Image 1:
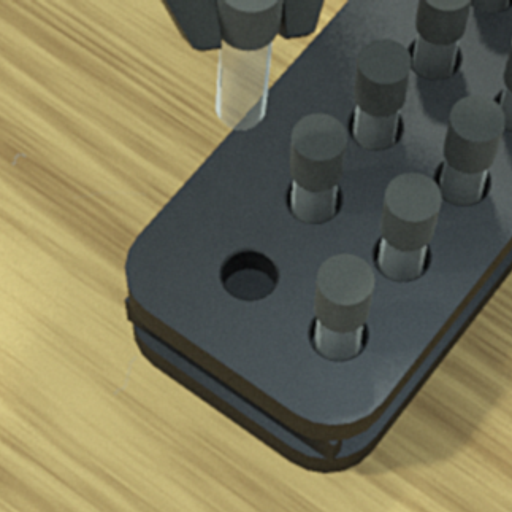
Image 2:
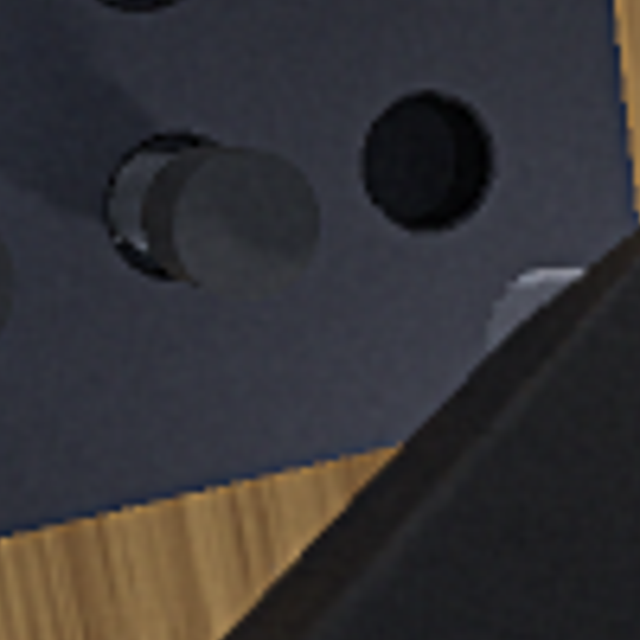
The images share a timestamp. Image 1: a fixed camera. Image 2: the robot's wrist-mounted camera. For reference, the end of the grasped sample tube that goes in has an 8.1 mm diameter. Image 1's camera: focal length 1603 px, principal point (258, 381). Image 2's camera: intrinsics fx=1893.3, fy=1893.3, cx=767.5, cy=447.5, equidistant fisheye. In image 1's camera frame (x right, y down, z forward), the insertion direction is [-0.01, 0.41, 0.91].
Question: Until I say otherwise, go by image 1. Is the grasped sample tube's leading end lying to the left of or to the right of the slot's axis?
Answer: Left

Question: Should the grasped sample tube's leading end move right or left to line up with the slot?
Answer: Right

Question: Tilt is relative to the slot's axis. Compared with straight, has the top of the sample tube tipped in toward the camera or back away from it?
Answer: It has tipped 5 degrees in toward the camera.

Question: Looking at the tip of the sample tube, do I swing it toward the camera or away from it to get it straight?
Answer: Toward

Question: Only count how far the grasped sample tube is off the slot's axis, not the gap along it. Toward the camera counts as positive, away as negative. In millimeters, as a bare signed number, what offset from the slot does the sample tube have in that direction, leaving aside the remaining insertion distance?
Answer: -10.6

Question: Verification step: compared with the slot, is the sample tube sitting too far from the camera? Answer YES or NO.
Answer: YES
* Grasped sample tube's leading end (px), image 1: (240, 110)
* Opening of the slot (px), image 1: (249, 274)
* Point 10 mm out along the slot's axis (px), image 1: (250, 247)
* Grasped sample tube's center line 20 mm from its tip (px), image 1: (245, 45)
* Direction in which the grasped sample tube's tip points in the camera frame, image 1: [-0.05, 0.33, 0.94]
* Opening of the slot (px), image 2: (429, 162)
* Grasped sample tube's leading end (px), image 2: (545, 337)
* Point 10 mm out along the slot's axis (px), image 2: (476, 167)
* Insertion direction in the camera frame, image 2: [-0.50, -0.17, 0.85]
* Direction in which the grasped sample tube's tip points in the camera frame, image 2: [-0.53, -0.08, 0.85]
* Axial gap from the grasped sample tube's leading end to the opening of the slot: 37.2 mm
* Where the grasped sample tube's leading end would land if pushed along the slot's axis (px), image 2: (353, 279)
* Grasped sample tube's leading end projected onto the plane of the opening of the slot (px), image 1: (239, 223)

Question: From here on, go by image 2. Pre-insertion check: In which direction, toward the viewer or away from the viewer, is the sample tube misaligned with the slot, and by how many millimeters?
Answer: Toward the viewer, 4.2 mm

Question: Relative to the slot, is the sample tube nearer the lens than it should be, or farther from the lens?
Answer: Nearer
